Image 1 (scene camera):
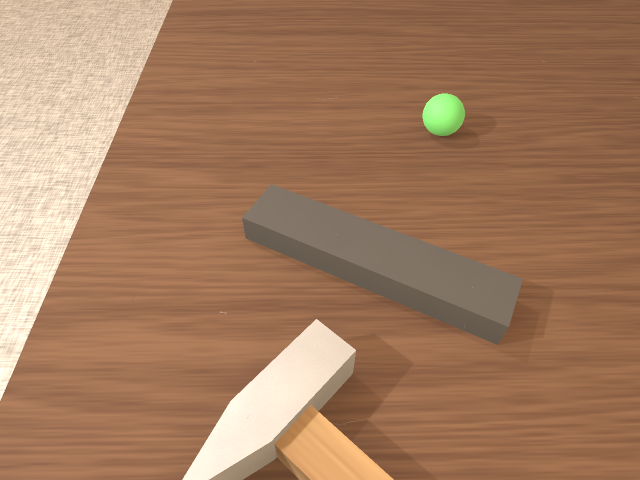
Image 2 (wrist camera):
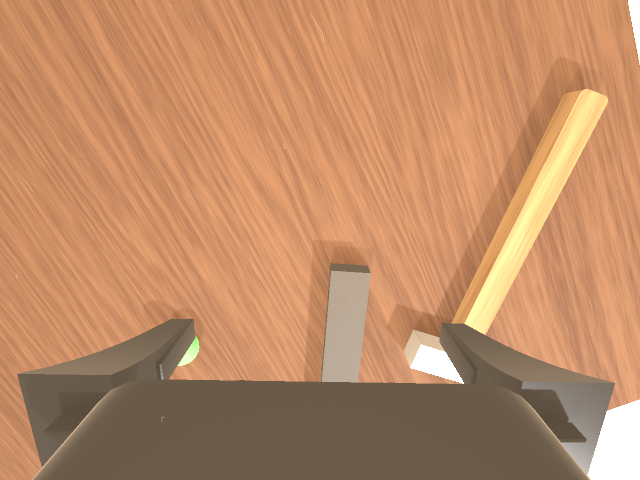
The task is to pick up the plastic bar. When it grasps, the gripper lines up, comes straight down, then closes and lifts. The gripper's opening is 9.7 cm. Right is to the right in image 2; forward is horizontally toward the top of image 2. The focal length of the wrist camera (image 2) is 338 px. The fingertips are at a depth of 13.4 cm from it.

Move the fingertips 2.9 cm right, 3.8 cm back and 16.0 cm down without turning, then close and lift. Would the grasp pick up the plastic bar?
Yes

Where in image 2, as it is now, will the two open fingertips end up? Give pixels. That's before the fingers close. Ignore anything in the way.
[297, 271] and [407, 273]
